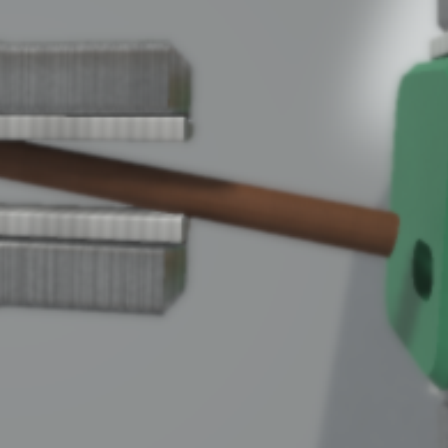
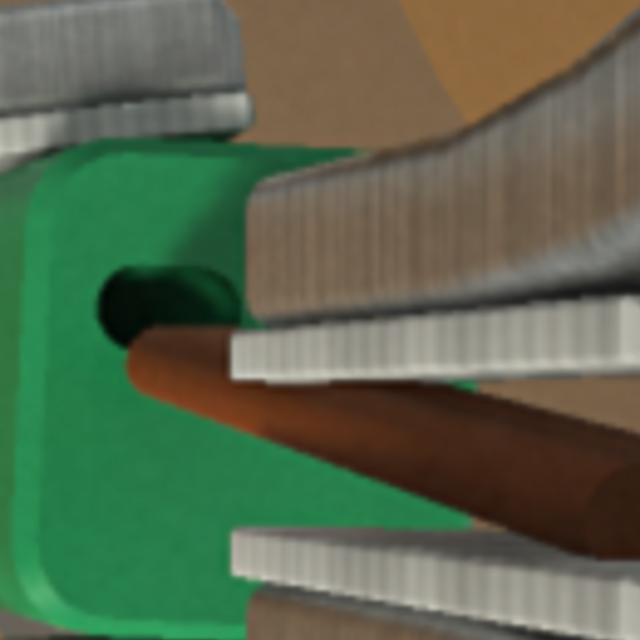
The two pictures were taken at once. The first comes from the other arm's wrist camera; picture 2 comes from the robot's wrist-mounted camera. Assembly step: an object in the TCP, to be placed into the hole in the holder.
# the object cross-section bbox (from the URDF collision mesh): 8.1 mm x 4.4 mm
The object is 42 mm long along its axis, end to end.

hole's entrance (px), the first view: (422,269)
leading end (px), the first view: (389,234)
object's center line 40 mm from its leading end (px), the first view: (5,158)
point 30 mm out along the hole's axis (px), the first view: (118,255)
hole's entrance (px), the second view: (169,309)
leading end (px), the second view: (191,362)
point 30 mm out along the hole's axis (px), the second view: (459,272)
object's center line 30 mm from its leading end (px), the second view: (494,457)
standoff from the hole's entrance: 3.2 mm
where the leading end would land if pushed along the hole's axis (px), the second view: (168,363)
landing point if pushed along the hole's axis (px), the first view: (424,235)

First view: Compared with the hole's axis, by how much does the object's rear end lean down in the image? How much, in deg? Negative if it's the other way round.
-10

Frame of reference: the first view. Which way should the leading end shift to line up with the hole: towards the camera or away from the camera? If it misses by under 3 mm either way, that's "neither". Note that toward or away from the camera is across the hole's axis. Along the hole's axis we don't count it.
neither

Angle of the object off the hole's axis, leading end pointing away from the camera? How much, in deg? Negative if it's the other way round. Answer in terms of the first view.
1

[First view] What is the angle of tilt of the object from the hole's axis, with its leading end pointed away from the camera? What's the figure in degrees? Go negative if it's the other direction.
1

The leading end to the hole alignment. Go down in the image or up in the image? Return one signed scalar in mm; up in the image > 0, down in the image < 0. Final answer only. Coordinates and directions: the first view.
-3.4

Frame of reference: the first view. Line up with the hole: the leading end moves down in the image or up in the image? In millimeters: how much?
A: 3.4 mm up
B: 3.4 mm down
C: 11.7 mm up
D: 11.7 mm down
B
